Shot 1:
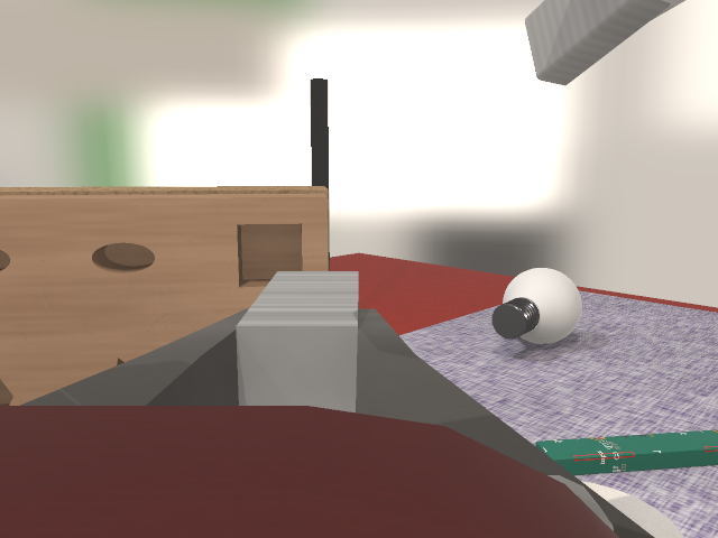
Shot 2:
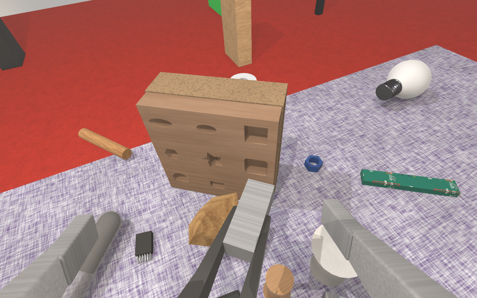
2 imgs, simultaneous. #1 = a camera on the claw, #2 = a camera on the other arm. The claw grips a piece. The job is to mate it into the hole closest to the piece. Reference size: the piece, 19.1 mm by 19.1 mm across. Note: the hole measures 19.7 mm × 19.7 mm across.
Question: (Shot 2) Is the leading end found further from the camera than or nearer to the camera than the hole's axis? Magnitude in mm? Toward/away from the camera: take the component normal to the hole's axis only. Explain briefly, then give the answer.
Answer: Leading end at (261, 189), hole at (255, 135)
Gap along the axis ≈ 48.0 mm
Pushed straight in, it lands at (271, 142)
Its miss has a component of 3.2 px further from the camera
Scale that way ≈ 0.82 px/mm
Offset = 3.2 / 0.82 = 3.9 mm
=> Further, 3.9 mm
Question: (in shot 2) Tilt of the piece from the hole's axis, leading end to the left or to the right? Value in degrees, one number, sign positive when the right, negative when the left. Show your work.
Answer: Leading end at (261, 189)
30 mm back along its center line: (248, 226)
If it were straight, that would be at (252, 227)
The difference has a component of 4.7 px to the left
At about 1.55 px/mm, that's 4.7 / 1.55 = 3.0 mm
Its rear end leans asin(3.0 / 30) = 6° that way, so its leading end points to the right
=> 6
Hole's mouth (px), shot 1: (270, 255)
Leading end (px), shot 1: (318, 310)
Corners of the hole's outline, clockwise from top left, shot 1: (236, 224), (301, 223), (302, 286), (239, 287)
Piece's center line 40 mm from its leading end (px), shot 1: (302, 367)
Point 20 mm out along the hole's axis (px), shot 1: (267, 266)
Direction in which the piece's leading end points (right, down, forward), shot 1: [0.00, -0.17, 0.98]
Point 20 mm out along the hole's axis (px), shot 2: (250, 153)
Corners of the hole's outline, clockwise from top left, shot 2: (244, 125), (267, 128), (267, 145), (244, 142)
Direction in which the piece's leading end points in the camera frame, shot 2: [0.34, -0.70, 0.63]
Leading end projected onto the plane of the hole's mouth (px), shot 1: (313, 273)
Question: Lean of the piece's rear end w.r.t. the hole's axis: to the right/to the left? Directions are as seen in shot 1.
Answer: Left
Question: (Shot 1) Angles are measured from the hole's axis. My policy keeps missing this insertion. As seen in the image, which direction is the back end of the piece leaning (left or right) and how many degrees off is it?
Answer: Left, 6 degrees
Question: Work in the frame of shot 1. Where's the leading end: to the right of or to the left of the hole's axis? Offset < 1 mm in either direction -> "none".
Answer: Right
